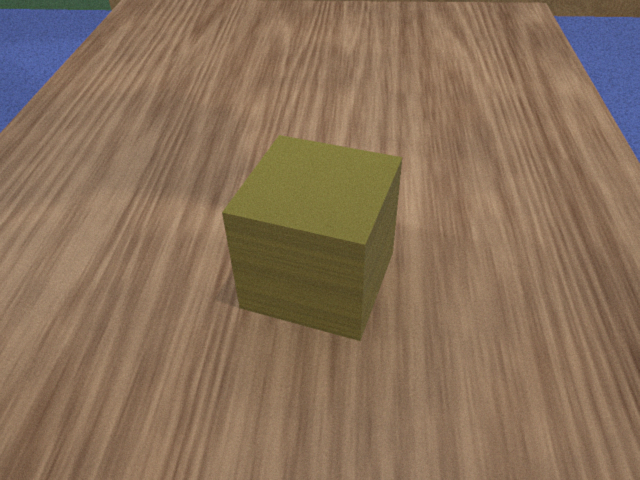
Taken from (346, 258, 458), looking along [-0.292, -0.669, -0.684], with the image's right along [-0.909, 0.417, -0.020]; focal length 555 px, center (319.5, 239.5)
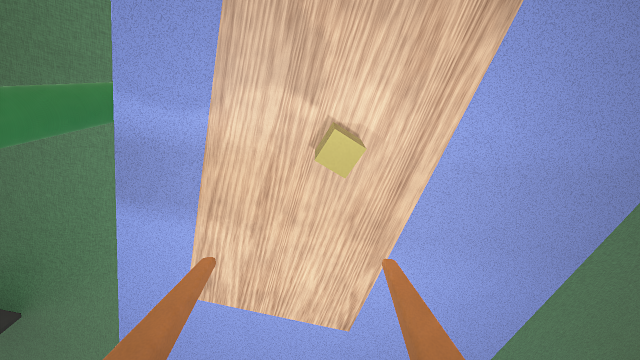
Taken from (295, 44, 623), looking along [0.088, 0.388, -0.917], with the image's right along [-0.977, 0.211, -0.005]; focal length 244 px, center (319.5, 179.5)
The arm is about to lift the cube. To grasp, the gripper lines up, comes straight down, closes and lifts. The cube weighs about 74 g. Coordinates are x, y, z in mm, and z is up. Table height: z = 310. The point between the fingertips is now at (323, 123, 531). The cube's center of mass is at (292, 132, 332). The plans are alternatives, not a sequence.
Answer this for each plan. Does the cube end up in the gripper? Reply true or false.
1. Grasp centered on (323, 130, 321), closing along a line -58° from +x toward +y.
false
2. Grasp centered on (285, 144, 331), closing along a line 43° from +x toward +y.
true
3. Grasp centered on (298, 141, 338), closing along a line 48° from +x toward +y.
true
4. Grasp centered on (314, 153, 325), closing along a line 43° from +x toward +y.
false
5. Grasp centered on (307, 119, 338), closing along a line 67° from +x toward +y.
false
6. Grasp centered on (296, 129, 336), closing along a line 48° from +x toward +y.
true
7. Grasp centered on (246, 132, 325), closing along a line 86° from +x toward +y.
false
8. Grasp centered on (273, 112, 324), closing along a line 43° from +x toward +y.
false
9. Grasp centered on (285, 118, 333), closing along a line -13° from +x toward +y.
false
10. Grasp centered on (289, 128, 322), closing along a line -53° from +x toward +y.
true
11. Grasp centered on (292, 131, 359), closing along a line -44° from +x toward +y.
false
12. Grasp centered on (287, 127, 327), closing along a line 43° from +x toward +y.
true
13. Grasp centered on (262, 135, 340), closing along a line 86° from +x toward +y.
false
